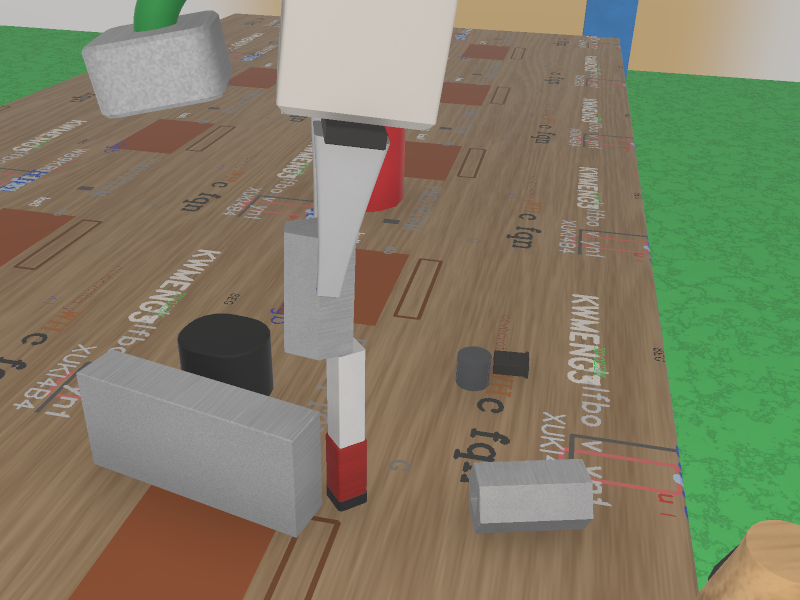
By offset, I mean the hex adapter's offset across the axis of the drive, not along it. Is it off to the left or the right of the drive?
left
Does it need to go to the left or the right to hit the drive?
right
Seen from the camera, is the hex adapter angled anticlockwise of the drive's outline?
Yes
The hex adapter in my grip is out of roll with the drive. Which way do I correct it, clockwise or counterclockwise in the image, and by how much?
Clockwise, by 5°.
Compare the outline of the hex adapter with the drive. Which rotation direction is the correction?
Clockwise
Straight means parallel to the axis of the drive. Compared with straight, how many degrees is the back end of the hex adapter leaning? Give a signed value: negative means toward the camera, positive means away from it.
+8°
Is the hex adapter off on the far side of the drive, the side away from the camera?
No
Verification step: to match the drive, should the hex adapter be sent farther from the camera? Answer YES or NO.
YES
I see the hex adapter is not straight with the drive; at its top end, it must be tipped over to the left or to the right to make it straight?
It must be tipped to the left.
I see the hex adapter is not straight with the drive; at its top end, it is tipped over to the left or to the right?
It is tipped to the right.
